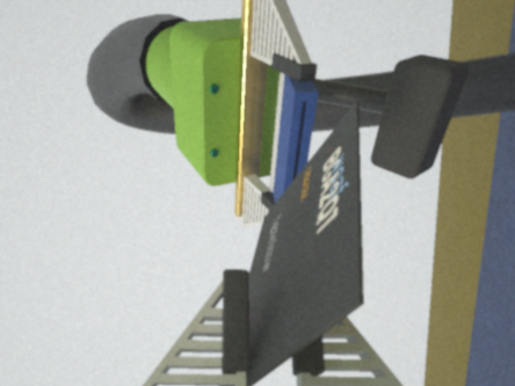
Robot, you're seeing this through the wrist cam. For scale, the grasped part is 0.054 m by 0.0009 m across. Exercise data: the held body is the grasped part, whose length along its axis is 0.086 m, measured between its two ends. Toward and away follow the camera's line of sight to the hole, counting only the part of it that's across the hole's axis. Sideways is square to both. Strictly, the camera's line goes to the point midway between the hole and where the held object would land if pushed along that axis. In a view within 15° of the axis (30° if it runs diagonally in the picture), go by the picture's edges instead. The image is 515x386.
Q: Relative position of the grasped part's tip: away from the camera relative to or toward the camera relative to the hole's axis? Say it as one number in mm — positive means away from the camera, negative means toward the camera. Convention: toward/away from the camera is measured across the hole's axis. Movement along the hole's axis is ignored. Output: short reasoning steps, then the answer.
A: Tip at (305, 167), hole at (296, 167)
Gap along the axis ≈ 30.8 mm
Pushed straight in, it lands at (294, 134)
Its miss has a component of 31.8 px toward the camera
Scale that way ≈ 2.21 px/mm
Offset = 31.8 / 2.21 = 14.4 mm
=> -14.4
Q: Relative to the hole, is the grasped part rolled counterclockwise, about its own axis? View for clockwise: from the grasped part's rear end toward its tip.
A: no
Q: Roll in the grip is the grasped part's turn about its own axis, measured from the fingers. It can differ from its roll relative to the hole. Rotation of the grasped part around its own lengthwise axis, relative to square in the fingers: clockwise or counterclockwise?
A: clockwise
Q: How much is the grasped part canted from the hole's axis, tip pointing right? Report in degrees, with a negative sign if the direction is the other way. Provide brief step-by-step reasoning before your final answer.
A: Tip at (305, 167)
50 mm back along its center line: (289, 258)
If it were straight, that would be at (333, 251)
The difference has a component of 43.9 px left
At about 3.91 px/mm, that's 43.9 / 3.91 = 11.2 mm
Its rear end leans asin(11.2 / 50) = 13° that way, so its tip points right
=> 13
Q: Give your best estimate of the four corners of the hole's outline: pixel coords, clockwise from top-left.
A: (303, 103), (307, 103), (291, 220), (287, 220)
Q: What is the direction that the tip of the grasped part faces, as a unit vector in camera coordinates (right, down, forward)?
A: [0.24, -0.68, 0.69]
